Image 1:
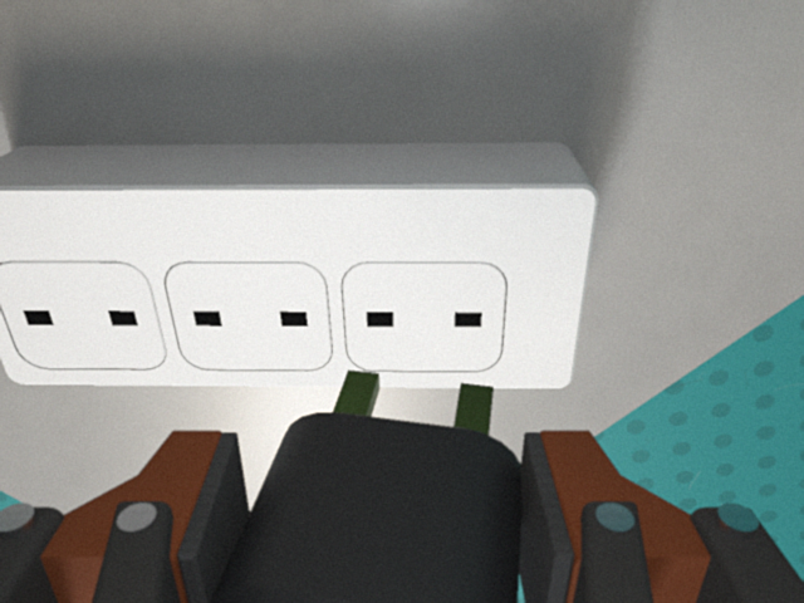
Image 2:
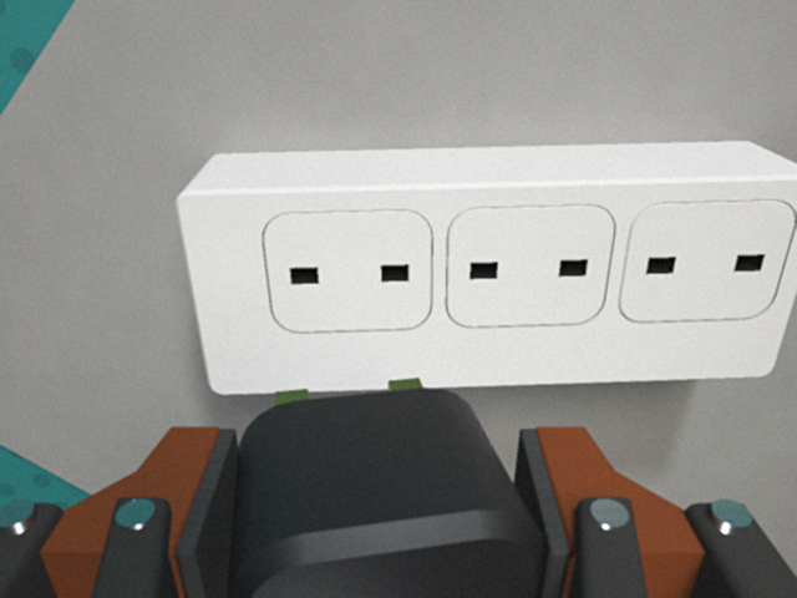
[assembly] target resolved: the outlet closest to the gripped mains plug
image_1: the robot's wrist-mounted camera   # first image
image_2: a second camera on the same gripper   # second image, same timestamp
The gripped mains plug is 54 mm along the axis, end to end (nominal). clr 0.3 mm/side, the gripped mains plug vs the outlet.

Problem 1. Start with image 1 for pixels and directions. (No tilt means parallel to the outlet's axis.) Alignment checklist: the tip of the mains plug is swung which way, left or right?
right
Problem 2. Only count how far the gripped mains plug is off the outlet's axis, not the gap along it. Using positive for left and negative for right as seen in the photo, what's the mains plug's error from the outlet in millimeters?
+0.7 mm
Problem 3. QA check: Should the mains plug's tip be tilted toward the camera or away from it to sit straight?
The tip should be tilted 6° away from the camera.
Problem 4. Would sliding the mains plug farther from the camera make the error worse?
No
